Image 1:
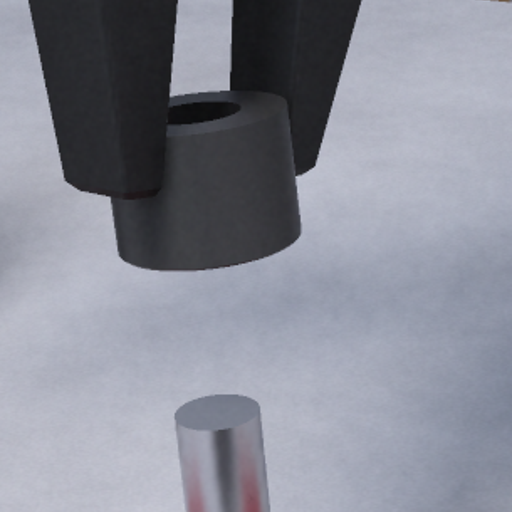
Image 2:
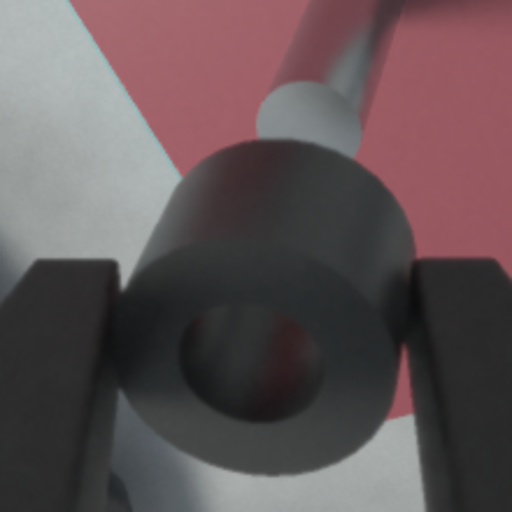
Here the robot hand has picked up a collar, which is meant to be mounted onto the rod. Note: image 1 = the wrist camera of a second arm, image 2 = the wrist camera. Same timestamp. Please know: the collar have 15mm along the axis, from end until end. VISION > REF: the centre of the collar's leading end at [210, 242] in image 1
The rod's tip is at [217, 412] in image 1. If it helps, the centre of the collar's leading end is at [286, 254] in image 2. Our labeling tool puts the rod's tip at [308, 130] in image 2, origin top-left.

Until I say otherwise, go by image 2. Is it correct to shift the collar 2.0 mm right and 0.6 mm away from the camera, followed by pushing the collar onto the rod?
No. That move goes the wrong way. Tilt the collar's tail end 3° away from the camera, pivoting on its leading end. Shift the collar 2.0 mm left and 0.6 mm away from the camera. Then guide it straight on.
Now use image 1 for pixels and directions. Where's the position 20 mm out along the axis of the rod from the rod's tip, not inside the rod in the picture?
[199, 252]
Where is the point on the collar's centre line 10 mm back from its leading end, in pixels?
[199, 158]
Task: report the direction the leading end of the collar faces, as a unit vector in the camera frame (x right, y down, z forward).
[0.10, 0.95, 0.28]
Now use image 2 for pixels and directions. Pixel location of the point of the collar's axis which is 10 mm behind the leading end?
[264, 323]
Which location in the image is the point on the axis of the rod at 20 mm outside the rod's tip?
[263, 248]
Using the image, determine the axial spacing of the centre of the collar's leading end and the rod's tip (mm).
20.5
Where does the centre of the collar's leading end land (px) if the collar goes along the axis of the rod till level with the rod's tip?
[330, 132]
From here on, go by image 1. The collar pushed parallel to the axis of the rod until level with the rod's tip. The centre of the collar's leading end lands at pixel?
[227, 405]
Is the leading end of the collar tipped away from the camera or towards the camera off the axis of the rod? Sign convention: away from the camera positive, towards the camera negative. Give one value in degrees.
-3
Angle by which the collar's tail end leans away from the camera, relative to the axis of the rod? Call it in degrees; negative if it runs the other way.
3
